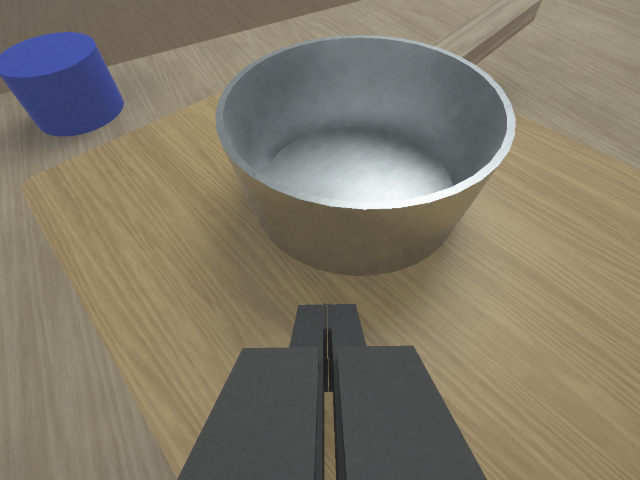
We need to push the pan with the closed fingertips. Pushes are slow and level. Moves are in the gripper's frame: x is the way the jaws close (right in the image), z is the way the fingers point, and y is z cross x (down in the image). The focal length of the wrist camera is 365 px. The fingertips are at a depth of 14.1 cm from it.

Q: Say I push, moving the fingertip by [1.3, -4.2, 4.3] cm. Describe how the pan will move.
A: It slides along with almost no turn.
